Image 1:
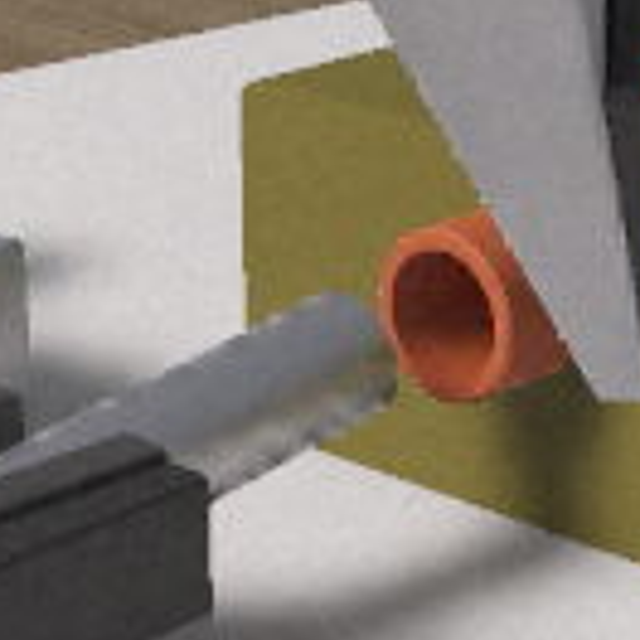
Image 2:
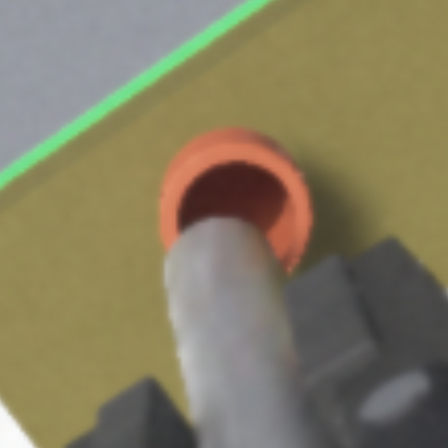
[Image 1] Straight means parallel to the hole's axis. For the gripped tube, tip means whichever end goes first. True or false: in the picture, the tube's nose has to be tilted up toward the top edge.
False
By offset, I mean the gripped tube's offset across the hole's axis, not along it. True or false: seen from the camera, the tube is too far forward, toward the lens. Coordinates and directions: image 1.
False
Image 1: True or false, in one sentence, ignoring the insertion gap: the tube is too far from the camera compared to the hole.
True, it is too far from the camera.
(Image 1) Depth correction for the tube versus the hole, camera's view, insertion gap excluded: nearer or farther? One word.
nearer
